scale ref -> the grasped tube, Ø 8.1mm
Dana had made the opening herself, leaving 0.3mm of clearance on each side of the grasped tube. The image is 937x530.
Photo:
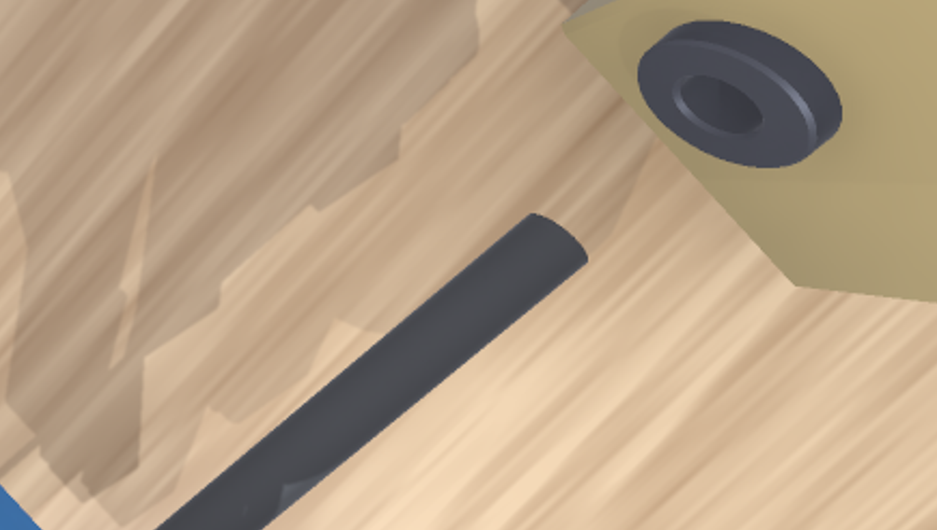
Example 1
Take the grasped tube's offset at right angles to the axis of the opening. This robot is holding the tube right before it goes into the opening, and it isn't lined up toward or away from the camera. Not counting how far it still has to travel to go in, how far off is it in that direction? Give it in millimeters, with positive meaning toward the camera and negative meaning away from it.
-0.6 mm
